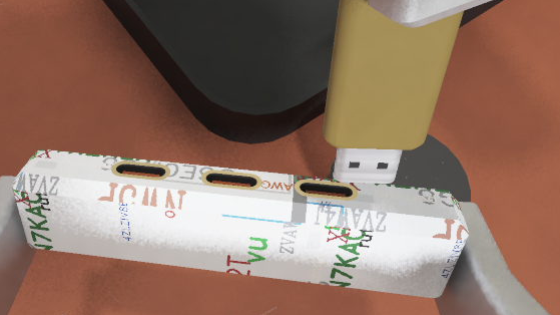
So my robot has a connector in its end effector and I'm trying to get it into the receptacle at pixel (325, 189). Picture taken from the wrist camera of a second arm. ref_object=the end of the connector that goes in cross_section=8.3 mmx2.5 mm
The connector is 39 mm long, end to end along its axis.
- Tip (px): (363, 178)
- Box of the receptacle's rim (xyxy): [299, 182, 352, 197]
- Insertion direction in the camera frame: [-0.01, 0.78, 0.63]
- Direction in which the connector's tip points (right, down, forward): [0.05, 0.74, 0.68]

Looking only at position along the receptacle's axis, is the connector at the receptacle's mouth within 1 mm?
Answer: No
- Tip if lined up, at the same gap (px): (336, 135)
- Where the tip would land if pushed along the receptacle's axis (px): (348, 234)

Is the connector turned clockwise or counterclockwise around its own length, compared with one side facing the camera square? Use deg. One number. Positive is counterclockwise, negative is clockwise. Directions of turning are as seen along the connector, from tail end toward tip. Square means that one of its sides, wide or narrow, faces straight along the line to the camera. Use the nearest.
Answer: 14

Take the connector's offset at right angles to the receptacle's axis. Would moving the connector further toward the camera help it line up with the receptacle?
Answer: No

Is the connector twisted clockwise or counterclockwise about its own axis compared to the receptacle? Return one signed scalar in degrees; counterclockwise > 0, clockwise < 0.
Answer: 3

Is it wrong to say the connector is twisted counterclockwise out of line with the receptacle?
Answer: No

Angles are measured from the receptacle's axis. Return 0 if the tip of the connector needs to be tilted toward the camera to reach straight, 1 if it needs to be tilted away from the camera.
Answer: 0

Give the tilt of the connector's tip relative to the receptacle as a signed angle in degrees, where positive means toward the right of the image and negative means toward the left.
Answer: +2°

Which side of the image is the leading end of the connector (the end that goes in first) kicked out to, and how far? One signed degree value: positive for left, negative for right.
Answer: -2°
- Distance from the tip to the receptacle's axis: 11 mm
